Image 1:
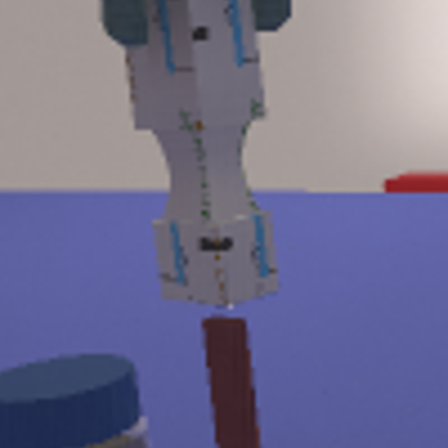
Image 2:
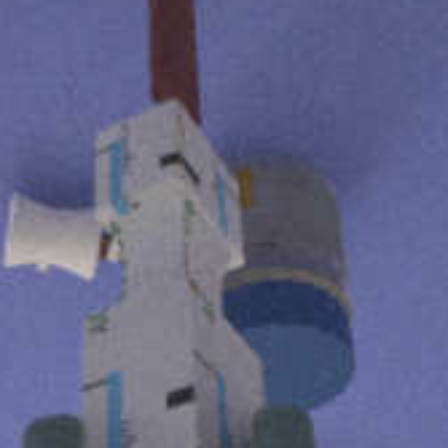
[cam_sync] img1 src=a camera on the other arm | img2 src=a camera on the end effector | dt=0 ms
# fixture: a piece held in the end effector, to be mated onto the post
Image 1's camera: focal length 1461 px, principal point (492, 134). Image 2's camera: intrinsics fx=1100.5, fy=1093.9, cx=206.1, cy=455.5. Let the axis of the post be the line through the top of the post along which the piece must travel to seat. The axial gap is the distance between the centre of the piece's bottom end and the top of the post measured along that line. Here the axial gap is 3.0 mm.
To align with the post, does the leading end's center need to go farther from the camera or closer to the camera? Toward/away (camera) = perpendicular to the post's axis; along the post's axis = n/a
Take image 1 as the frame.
Closer
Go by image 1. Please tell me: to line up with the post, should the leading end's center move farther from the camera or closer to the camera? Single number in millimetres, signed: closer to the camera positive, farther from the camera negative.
5.9
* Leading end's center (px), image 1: (220, 294)
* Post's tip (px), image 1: (223, 320)
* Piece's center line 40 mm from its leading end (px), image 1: (192, 57)
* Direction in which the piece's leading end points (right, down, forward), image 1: [0.09, 0.99, 0.13]
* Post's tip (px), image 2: (175, 108)
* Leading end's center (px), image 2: (169, 160)
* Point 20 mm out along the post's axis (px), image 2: (180, 226)
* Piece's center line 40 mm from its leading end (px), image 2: (177, 418)
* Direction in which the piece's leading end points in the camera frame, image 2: [-0.04, -0.85, 0.53]
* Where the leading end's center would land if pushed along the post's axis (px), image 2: (168, 144)
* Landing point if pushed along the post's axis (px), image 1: (222, 312)
